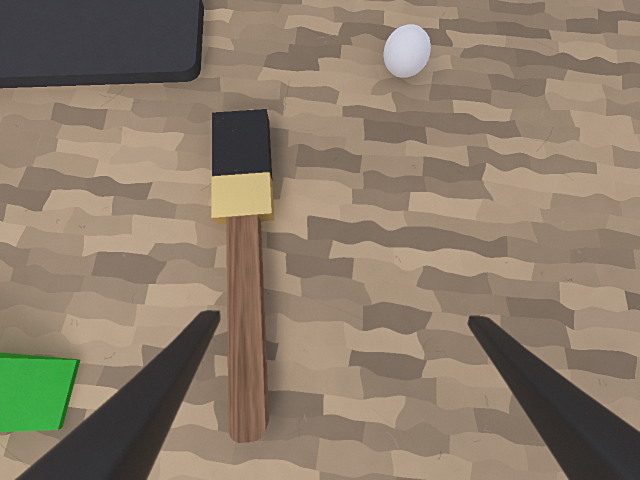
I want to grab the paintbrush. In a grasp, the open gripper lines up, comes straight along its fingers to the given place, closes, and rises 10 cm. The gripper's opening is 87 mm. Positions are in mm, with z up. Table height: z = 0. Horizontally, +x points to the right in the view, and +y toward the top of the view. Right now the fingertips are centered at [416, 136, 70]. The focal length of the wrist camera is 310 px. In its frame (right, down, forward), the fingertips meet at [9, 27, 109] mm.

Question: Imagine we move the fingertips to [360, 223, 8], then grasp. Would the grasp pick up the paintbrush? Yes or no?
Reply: Yes
